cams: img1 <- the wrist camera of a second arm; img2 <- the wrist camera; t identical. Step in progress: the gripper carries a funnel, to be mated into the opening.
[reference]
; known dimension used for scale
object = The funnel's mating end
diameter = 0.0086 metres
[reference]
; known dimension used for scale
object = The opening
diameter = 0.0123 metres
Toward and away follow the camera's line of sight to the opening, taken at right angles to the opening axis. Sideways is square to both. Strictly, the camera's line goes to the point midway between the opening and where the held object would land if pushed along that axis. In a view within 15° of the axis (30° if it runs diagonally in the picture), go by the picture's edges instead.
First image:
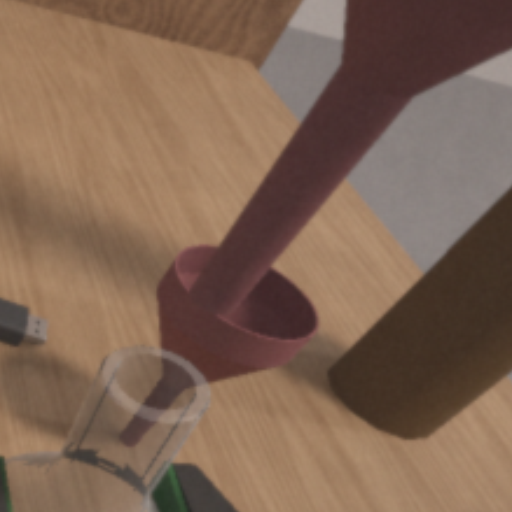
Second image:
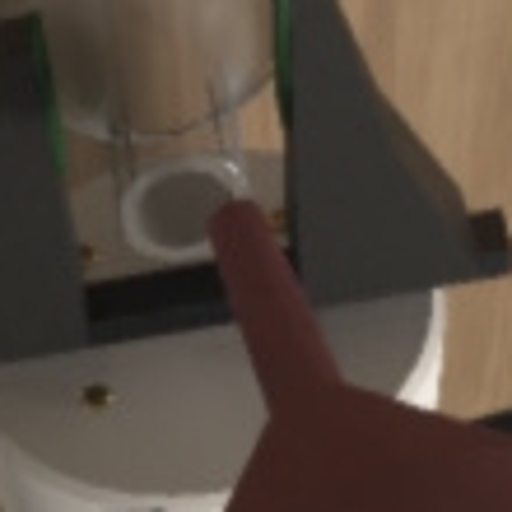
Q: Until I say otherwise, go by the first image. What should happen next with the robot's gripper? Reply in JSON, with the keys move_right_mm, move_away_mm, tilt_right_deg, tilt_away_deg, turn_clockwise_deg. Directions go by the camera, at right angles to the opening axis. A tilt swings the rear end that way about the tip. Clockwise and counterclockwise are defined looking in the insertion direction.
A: {"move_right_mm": -1.2, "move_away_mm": -8.1, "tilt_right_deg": -7, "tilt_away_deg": -5, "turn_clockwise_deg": 0}
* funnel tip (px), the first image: [211, 300]
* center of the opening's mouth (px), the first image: [155, 381]
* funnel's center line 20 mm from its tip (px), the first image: [309, 169]
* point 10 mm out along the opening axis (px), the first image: [184, 329]
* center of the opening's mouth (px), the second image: [183, 210]
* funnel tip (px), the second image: [234, 222]
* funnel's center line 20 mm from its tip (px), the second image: [282, 338]
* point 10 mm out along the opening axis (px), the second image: [191, 265]
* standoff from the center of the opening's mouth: 10.6 mm
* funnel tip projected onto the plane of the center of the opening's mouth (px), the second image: [224, 163]
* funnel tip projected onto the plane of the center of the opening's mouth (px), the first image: [179, 355]
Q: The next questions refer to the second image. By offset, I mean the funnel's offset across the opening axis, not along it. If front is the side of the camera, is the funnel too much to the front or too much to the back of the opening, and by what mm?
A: Too much to the front, 5.8 mm.
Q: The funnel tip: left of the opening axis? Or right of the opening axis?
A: right
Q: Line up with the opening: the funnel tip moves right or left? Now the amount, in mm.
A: 5.8 mm left
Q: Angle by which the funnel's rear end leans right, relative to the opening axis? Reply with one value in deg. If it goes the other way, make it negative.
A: 8
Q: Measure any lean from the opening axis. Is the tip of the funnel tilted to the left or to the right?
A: The tip is tilted to the left.
